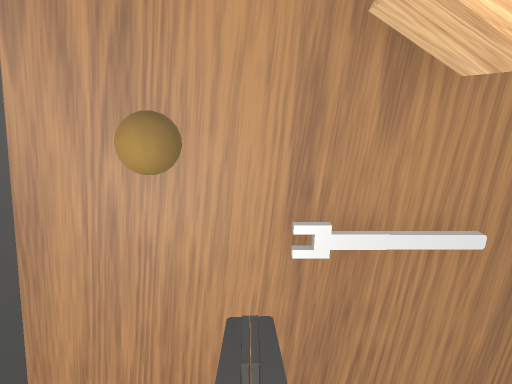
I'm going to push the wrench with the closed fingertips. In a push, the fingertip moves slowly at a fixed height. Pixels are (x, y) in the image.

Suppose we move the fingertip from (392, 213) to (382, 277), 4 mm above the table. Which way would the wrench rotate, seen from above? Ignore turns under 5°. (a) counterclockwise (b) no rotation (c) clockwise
c
